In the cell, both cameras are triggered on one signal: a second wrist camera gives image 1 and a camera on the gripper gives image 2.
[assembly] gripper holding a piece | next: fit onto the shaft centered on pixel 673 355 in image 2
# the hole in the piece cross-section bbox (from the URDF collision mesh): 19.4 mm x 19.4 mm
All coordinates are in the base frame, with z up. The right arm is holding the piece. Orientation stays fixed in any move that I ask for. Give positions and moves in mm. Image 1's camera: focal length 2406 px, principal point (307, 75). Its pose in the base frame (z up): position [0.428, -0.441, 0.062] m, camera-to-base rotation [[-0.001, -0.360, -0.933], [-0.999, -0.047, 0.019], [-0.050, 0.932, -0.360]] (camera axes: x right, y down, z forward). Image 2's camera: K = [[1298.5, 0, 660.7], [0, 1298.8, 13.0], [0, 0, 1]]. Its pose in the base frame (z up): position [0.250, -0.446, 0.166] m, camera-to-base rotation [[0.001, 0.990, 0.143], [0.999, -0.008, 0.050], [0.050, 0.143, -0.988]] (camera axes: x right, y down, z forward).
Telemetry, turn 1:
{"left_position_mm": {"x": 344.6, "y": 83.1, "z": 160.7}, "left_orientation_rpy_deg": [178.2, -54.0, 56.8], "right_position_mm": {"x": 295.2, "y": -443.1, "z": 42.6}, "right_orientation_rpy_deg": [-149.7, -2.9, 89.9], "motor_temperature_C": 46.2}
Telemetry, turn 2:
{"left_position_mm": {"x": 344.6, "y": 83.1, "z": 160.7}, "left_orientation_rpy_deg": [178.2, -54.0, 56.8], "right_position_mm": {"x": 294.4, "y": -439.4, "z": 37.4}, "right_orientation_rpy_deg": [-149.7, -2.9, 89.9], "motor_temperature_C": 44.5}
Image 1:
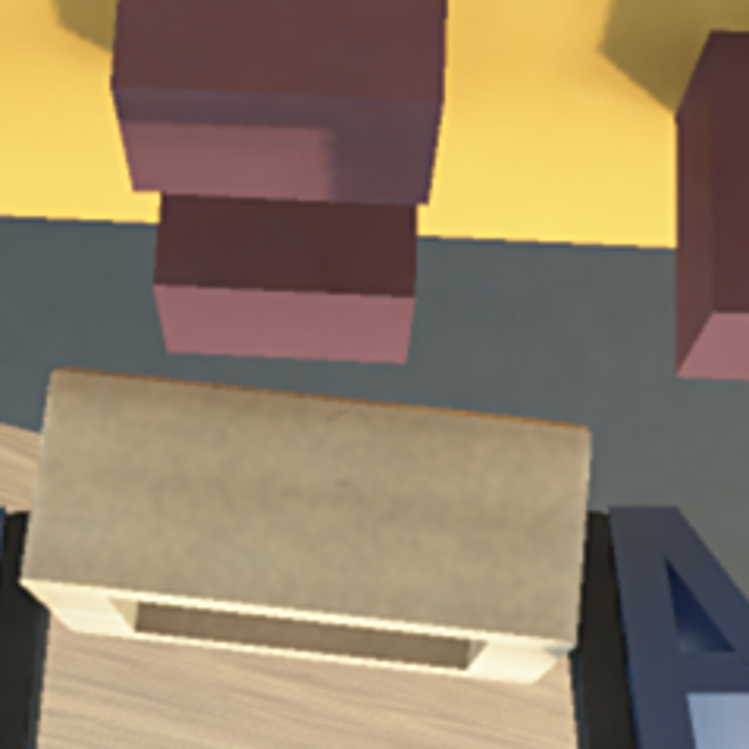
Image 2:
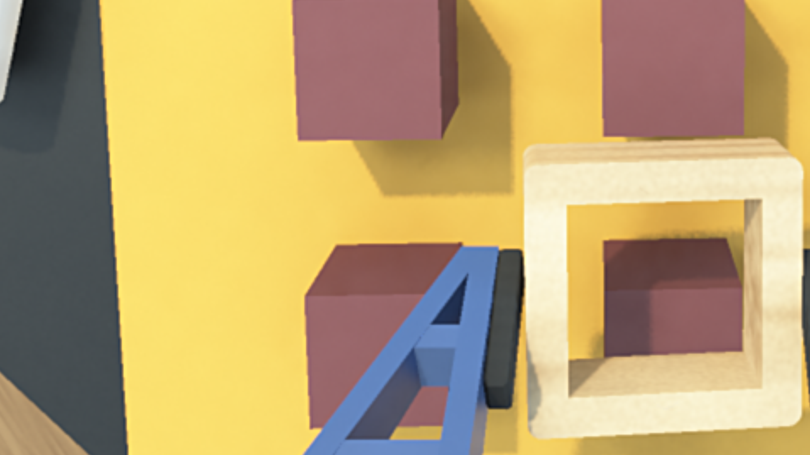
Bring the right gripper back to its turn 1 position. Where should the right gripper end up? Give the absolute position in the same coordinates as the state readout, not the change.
{"x": 295.2, "y": -443.1, "z": 42.6}

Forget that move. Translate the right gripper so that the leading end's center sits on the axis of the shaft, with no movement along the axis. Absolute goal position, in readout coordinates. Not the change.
{"x": 309.3, "y": -436.6, "z": 37.4}
